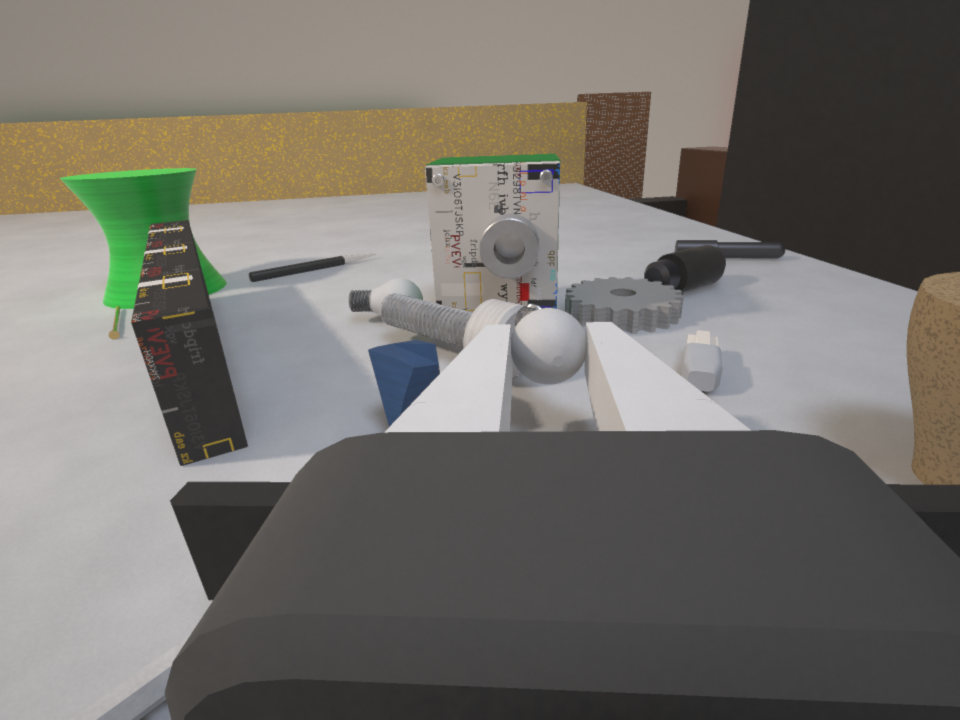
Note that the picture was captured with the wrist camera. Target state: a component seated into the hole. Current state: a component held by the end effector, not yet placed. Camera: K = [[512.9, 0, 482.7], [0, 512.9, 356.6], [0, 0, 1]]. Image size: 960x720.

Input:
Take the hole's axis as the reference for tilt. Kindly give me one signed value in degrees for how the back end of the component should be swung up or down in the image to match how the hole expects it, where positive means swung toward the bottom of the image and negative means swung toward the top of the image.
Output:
+2°
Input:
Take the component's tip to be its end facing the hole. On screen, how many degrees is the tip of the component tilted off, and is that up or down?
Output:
2°, down
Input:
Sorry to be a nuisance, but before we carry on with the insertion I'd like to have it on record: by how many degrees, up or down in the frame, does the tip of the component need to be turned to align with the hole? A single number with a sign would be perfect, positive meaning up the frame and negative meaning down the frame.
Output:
+2°
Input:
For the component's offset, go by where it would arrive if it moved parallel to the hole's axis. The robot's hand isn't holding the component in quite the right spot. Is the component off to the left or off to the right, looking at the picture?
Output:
It's off to the right.
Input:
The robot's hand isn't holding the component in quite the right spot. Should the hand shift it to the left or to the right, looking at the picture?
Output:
It should shift it to the left.
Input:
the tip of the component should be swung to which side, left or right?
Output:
right
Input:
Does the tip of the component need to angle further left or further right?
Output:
Further right
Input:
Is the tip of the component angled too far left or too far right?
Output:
Too far left
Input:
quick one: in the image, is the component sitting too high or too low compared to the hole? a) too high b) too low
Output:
b
